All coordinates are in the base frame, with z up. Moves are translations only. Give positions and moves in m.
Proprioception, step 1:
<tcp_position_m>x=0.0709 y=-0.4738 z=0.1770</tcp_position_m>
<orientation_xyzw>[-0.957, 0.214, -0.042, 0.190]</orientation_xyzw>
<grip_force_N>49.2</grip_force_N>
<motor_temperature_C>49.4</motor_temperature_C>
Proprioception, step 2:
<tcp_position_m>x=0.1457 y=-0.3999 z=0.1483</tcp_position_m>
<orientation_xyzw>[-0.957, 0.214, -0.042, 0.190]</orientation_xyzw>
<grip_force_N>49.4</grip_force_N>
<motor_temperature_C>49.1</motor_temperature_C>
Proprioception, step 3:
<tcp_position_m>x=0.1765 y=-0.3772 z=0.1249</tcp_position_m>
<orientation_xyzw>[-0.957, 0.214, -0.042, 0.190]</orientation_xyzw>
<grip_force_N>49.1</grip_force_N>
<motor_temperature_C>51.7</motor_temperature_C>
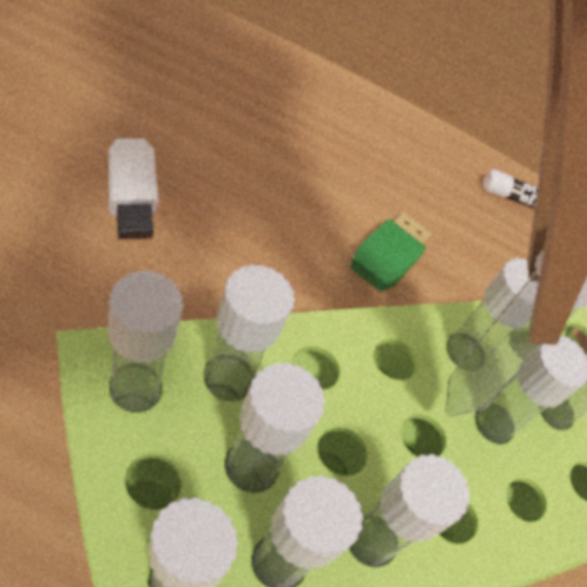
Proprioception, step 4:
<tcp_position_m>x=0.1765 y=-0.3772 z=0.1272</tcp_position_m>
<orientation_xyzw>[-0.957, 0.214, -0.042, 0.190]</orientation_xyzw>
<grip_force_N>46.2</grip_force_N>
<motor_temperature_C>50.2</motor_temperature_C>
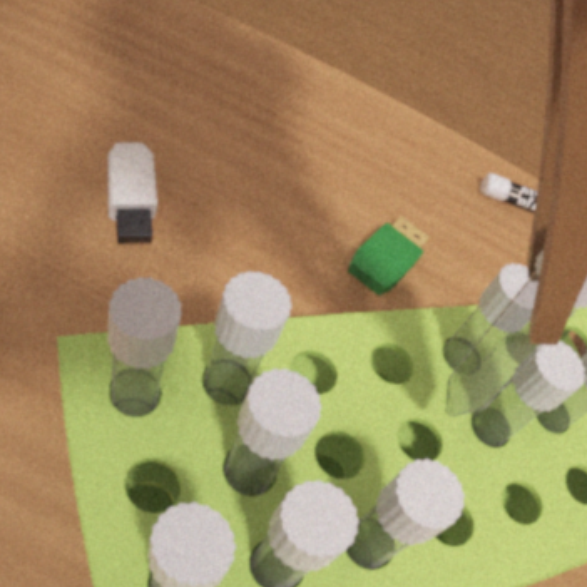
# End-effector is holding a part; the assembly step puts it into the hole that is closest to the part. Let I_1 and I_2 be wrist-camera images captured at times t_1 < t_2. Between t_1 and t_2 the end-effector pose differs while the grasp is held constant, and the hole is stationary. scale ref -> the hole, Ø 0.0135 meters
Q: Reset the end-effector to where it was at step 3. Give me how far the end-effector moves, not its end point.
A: x=0.0000 y=0.0000 z=-0.0023
